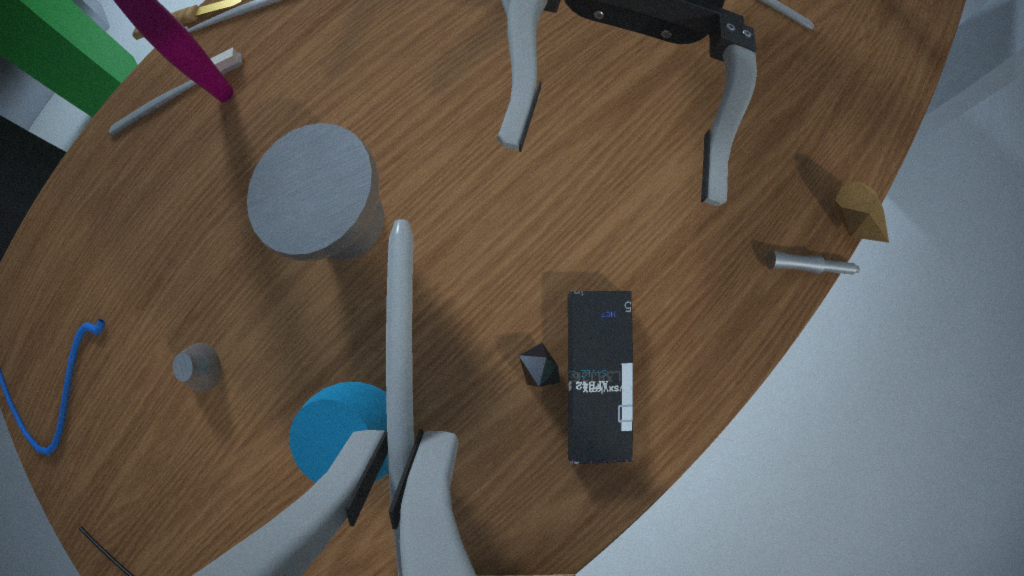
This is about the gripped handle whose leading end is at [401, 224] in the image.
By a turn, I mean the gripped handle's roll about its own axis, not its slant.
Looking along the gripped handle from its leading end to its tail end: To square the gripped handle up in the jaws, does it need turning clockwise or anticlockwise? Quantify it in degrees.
clockwise, 17.2°
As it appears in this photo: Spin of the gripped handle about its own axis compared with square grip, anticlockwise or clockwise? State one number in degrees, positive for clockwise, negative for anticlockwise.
+17.2
